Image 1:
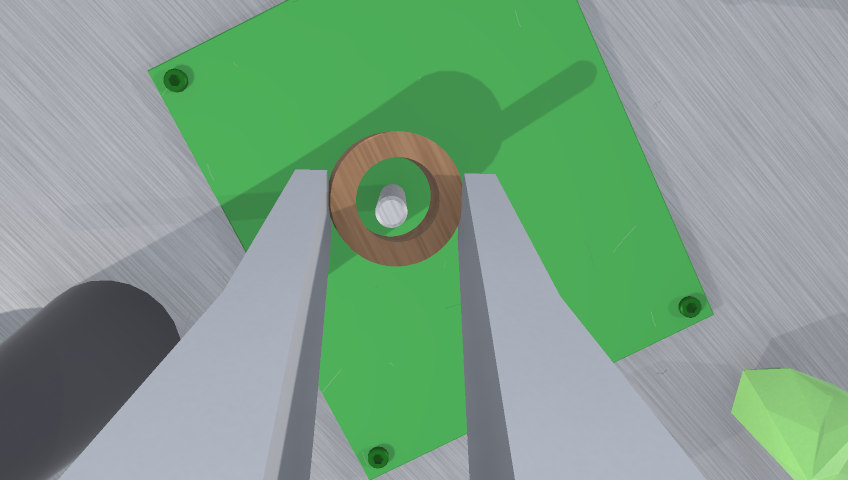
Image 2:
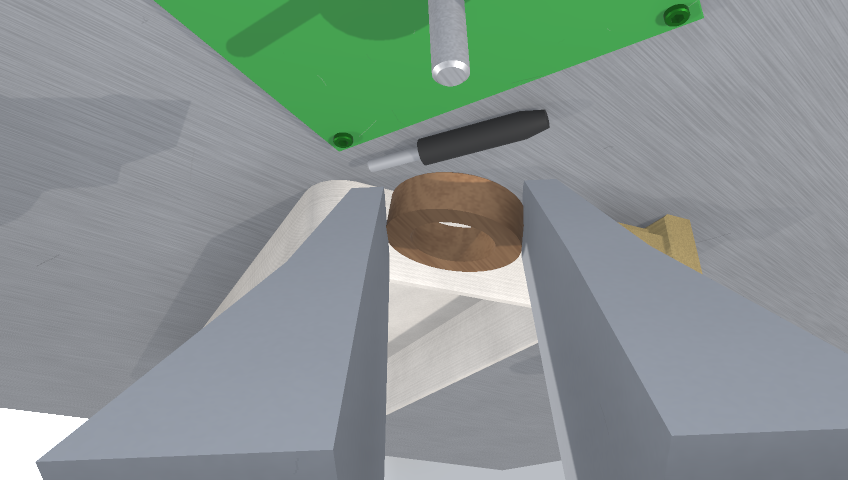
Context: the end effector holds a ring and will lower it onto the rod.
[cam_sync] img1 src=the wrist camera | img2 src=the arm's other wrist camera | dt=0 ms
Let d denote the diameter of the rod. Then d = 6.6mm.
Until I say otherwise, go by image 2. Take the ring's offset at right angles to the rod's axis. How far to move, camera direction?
5 mm toward the camera.
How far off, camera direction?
5 mm too far from the camera.
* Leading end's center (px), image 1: (391, 196)
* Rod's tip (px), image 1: (391, 212)
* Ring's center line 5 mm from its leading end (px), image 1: (396, 199)
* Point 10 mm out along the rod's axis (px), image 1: (390, 217)
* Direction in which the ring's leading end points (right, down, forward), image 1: [-0.22, -0.14, 0.97]
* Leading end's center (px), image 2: (457, 207)
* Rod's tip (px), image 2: (451, 76)
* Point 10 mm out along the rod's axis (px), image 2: (454, 124)
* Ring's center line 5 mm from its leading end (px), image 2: (453, 234)
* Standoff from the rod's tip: 23 mm
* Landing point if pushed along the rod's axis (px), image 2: (450, 95)
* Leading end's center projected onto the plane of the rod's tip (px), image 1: (392, 187)
